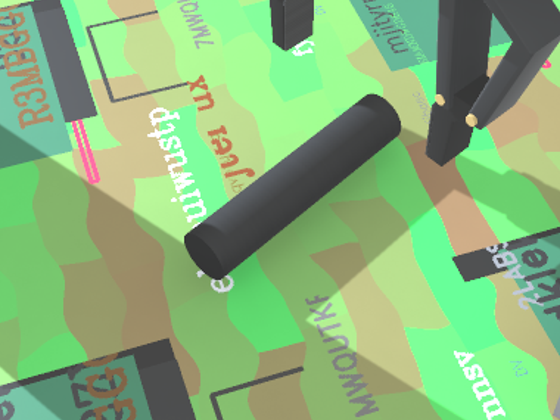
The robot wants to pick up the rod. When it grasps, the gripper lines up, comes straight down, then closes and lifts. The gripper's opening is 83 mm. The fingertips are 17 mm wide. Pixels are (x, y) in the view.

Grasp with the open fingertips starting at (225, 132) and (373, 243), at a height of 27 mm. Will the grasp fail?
Yes
